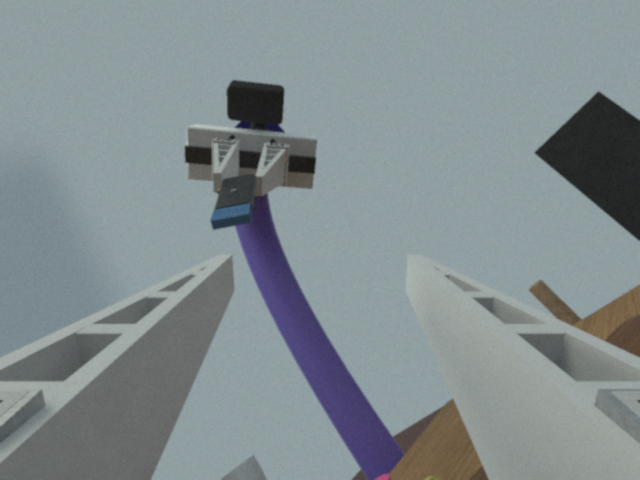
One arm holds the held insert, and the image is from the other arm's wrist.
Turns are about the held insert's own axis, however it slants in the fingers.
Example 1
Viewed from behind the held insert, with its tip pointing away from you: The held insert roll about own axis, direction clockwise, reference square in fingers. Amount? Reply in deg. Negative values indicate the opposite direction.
+15
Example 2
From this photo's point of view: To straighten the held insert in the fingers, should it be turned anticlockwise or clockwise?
clockwise
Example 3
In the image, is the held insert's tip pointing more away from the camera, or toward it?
toward
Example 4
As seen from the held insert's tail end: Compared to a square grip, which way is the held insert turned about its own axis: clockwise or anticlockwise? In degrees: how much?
clockwise, 15°
